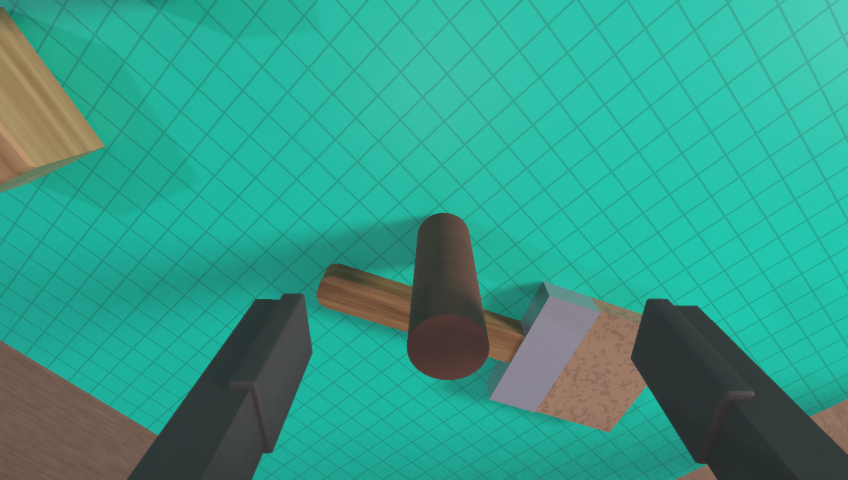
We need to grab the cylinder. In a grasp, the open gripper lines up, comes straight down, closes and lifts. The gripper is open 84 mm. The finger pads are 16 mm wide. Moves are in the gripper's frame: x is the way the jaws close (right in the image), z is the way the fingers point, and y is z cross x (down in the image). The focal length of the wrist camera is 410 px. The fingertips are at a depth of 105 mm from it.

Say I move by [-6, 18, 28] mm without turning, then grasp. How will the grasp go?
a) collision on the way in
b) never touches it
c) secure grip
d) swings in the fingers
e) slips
c

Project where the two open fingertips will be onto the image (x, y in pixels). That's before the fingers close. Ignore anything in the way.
[319, 315] and [569, 319]
